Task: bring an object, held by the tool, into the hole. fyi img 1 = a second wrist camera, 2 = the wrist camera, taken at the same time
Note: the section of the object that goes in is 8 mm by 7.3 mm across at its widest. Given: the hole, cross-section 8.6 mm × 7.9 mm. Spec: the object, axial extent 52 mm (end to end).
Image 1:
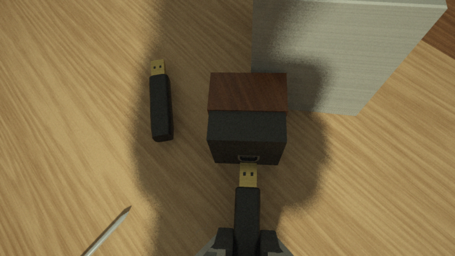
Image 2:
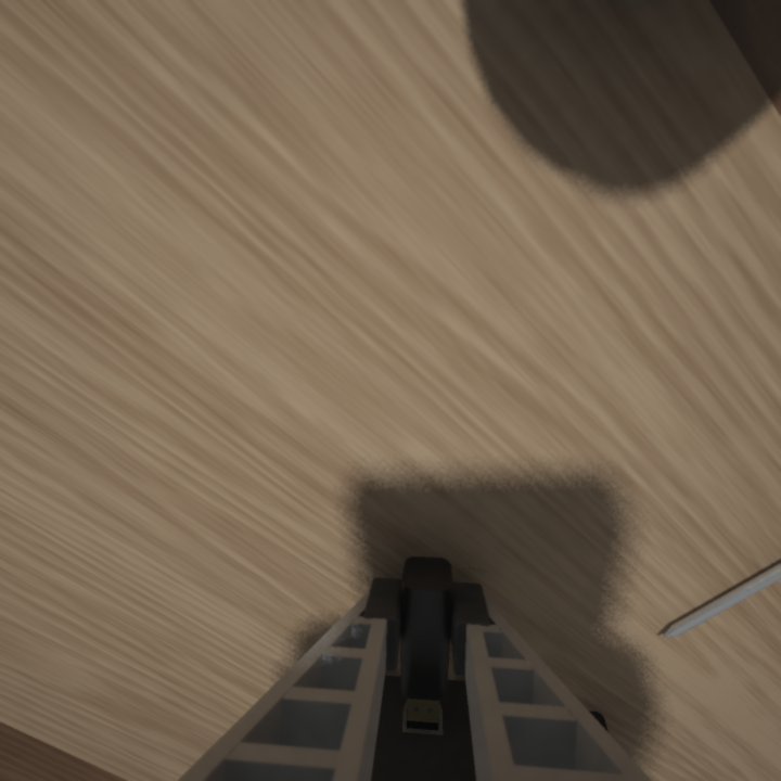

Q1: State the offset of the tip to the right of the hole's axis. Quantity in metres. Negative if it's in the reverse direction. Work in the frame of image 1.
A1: 0.0000

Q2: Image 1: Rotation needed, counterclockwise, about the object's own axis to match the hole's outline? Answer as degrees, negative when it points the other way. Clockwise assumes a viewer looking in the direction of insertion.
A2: 0

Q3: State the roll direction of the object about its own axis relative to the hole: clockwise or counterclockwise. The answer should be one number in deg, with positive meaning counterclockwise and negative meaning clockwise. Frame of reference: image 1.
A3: 0
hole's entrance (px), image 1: (248, 158)
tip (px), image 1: (248, 164)
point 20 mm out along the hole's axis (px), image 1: (247, 200)
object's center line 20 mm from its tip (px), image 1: (247, 206)
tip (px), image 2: (423, 707)
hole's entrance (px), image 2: (422, 713)
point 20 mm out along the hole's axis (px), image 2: (424, 669)
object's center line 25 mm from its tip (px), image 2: (425, 649)
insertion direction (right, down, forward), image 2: [0.01, 0.87, 0.48]
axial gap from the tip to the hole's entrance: 0.0029 m
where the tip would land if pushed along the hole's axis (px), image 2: (422, 713)
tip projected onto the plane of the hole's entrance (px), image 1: (248, 158)

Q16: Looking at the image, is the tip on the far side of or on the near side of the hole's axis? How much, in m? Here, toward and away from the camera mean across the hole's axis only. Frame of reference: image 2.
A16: 0.0000 m
